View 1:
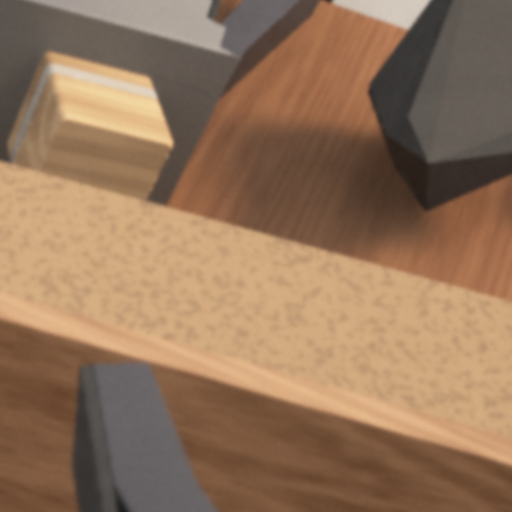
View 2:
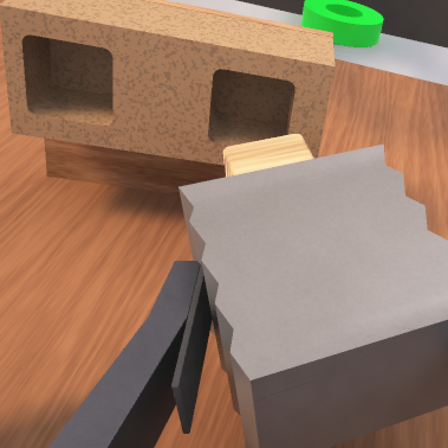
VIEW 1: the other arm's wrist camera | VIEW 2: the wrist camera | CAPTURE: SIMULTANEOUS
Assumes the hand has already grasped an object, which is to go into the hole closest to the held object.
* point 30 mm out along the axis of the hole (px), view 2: [242, 159]
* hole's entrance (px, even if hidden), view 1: [98, 284]

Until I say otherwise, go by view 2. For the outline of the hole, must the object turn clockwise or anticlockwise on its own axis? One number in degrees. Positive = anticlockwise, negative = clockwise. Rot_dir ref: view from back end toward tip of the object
-11.5

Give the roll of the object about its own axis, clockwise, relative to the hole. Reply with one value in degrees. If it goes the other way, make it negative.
-11.5

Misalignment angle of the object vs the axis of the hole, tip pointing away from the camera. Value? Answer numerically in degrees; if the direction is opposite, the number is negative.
-7.2

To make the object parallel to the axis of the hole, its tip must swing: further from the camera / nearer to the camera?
further
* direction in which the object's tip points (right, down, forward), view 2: [-0.38, -0.68, 0.63]
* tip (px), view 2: [264, 170]
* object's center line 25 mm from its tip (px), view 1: [75, 104]
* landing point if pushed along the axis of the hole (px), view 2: [269, 125]
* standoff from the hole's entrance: 28 mm

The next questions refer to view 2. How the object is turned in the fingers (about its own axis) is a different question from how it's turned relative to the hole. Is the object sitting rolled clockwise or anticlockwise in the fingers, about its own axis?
clockwise
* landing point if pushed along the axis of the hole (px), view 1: [58, 287]
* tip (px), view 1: [96, 179]
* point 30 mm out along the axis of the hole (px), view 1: [136, 169]

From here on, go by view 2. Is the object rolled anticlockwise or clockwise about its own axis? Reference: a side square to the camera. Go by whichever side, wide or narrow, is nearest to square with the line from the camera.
clockwise
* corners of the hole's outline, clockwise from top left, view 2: [213, 67], [296, 82], [285, 154], [207, 141]

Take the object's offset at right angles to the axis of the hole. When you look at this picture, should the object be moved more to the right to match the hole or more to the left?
left

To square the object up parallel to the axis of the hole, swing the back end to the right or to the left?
left

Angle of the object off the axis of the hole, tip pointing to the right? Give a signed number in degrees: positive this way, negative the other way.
-20.5

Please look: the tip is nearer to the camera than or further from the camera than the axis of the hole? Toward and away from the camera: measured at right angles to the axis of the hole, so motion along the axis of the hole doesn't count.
further

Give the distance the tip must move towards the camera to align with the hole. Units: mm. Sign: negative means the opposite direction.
3
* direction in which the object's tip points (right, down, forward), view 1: [0.10, 0.64, -0.76]
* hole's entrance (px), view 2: [250, 112]
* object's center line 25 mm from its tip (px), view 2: [292, 232]
